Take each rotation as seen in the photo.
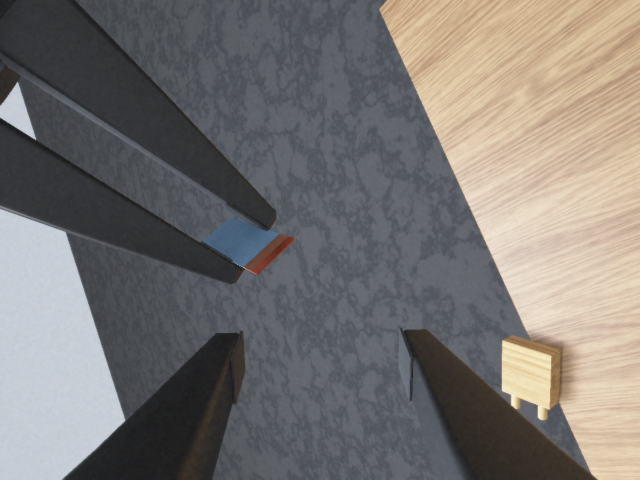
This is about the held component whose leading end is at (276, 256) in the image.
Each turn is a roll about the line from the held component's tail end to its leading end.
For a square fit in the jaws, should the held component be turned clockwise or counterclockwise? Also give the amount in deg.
16° counterclockwise
